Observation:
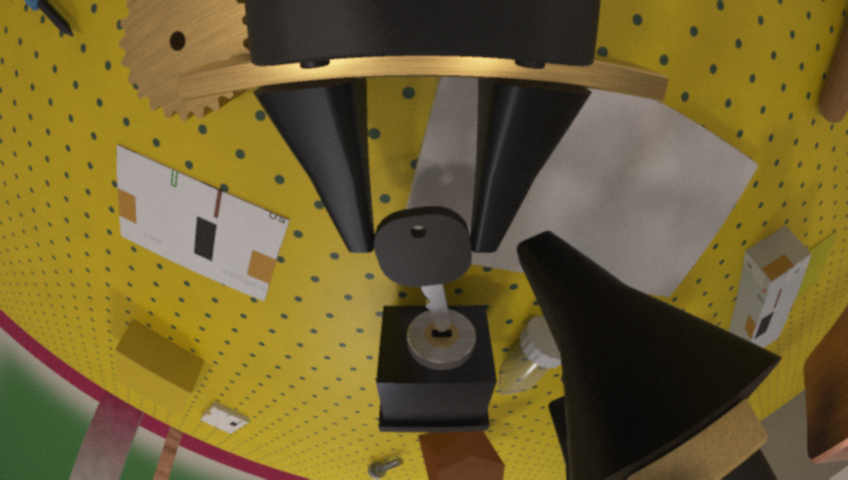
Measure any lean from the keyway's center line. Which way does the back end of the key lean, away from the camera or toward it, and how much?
Toward the camera, 4 degrees.
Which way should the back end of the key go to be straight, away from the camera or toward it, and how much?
Away from the camera, 4 degrees.
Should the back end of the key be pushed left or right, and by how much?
Right, 10°
